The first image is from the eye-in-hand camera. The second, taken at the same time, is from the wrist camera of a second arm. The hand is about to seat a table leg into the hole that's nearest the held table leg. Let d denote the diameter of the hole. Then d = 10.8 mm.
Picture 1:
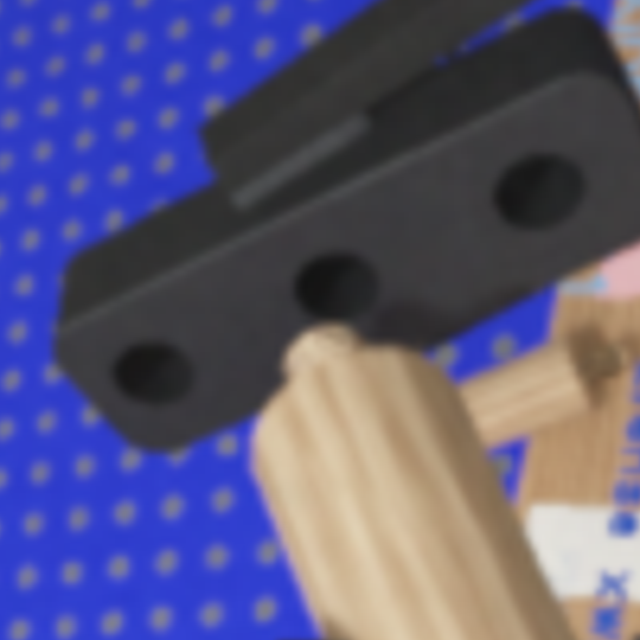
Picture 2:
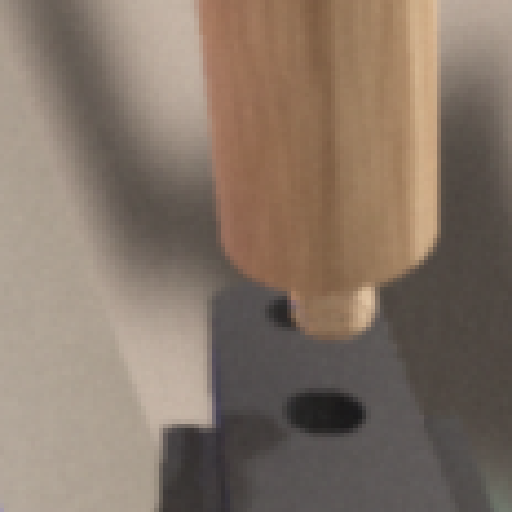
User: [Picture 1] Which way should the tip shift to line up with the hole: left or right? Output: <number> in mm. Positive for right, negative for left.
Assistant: 2.0

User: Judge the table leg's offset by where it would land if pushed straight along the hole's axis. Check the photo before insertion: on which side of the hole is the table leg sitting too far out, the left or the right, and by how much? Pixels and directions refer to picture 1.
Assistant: The left, 2.0 mm

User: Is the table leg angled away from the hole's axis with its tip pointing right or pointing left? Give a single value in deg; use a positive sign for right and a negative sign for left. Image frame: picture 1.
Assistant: -14

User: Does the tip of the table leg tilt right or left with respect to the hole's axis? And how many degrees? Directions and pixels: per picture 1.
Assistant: left, 14°

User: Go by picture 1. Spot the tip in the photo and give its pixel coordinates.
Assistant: (324, 358)

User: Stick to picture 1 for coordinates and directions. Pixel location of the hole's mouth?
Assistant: (337, 287)

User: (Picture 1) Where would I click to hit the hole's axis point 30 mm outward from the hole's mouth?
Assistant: (346, 455)

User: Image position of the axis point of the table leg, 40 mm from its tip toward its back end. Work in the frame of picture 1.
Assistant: (432, 604)

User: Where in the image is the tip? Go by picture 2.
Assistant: (333, 315)

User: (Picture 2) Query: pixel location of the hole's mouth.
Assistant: (324, 411)

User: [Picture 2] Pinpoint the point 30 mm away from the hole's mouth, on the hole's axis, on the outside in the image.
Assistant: (335, 194)

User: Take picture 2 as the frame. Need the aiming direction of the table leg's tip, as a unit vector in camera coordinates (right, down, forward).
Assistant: [0.13, 0.73, 0.68]

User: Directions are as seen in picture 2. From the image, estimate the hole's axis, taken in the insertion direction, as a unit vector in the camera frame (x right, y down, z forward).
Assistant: [0.02, 0.86, 0.50]

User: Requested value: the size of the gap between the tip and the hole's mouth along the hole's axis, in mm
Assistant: 13.1 mm

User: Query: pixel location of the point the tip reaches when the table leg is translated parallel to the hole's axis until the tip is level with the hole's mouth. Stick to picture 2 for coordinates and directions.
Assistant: (328, 403)

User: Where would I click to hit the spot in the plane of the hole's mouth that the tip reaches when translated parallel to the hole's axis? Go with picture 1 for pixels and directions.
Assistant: (321, 290)

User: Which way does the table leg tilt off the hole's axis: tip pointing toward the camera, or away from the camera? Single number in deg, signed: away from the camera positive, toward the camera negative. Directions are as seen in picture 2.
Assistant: 13
